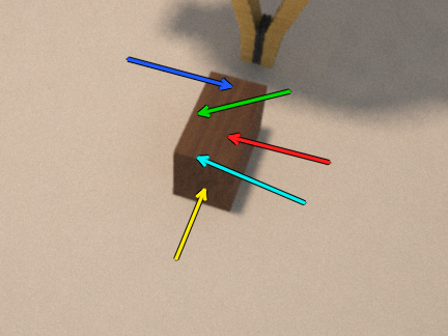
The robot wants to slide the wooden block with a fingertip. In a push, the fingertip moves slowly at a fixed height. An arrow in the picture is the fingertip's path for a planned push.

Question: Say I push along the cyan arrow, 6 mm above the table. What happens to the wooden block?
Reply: It slides, and turns clockwise by about 45° (seen from above).
